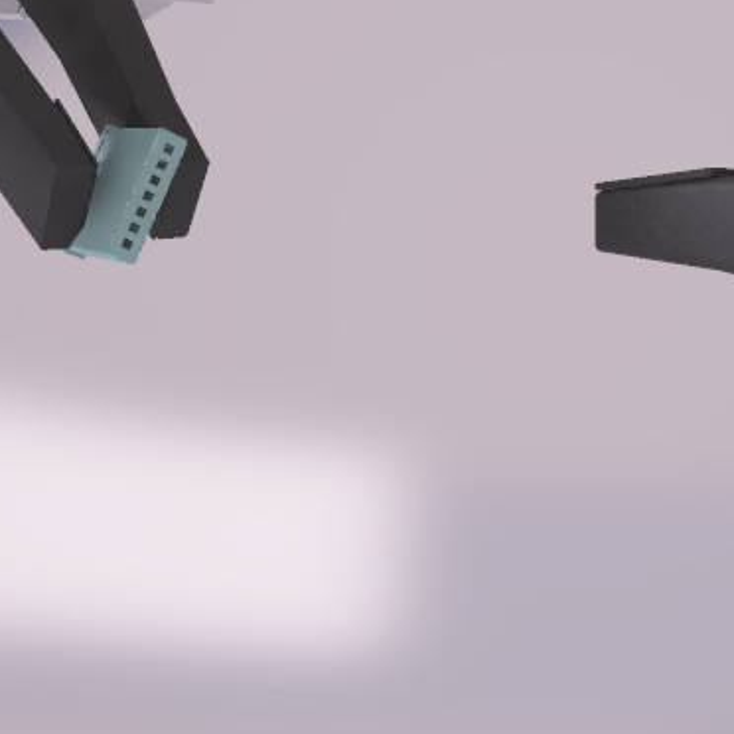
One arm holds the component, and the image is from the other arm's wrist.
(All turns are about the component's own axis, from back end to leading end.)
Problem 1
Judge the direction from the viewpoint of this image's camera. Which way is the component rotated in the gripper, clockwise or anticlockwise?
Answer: clockwise

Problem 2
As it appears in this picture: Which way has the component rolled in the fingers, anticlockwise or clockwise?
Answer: clockwise
